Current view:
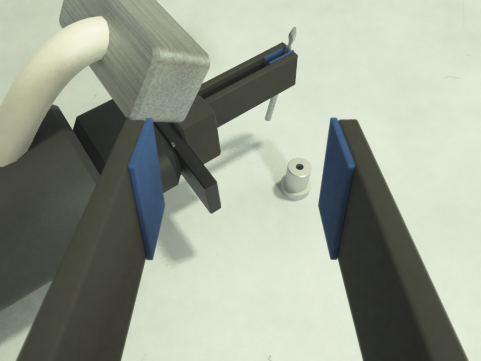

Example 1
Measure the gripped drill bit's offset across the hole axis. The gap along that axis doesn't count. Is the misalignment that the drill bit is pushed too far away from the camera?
Yes
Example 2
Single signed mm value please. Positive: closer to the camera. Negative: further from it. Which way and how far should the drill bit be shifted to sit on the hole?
29.1
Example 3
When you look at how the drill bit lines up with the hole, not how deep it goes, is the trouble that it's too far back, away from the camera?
Yes
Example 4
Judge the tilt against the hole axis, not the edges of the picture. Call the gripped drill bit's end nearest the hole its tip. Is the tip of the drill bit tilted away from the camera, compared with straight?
No
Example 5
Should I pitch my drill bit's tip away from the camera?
Yes.
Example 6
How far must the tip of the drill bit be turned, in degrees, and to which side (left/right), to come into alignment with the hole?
8 degrees, right
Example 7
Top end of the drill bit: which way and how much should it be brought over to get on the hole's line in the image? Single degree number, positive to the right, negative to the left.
-8°
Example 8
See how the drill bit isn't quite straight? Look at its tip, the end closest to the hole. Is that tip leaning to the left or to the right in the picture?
Left
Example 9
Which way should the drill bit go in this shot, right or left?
It should go right.
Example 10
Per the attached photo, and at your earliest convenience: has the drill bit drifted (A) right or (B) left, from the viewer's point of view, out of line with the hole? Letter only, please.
B
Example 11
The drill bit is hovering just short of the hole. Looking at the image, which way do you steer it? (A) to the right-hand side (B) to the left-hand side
A
